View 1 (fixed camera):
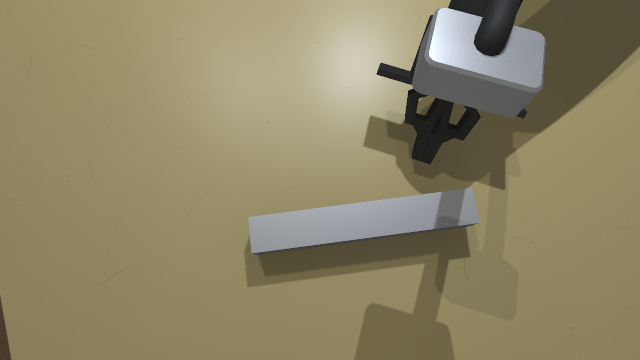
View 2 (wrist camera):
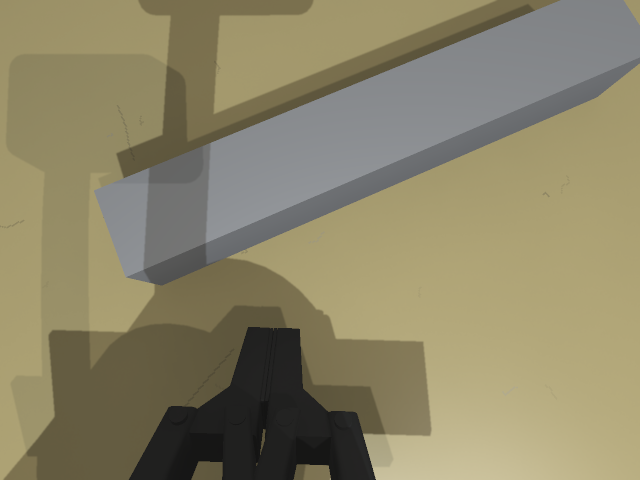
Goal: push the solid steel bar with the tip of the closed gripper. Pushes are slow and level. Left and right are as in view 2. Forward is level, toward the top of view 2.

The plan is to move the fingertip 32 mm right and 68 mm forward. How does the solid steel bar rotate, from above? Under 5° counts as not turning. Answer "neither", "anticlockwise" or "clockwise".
clockwise
